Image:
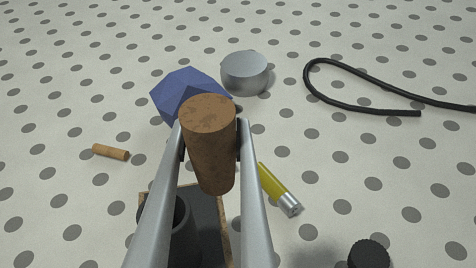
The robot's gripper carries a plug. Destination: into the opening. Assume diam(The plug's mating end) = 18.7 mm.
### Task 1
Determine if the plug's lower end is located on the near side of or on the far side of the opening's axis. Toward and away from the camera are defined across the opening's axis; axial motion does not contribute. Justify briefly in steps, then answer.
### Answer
Tip at (216, 180), opening at (163, 212)
Gap along the axis ≈ 8.0 mm
Pushed straight in, it lands at (218, 191)
Its miss has a component of 4.2 px to the far side
Scale that way ≈ 1.91 px/mm
Offset = 4.2 / 1.91 = 2.2 mm
=> far side
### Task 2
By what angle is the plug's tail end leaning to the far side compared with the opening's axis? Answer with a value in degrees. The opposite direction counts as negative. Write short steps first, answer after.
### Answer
If it were straight, the plug would be seen about 37° from end-on
It's seen about 35° from end-on
Its tail end leans 37 - 35 = 2° to the near side, so its tip points to the far side
=> -2
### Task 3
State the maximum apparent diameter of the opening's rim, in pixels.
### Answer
47 px
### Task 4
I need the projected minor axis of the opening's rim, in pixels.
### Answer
37 px
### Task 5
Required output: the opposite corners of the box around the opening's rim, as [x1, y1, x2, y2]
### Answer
[140, 193, 185, 232]
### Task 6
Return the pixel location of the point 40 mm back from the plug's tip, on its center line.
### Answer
(207, 113)
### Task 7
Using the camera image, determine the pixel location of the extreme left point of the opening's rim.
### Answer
(140, 218)
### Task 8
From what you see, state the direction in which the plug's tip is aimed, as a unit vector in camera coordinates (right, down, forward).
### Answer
[0.04, 0.68, 0.74]
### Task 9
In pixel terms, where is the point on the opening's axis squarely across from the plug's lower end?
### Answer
(159, 201)
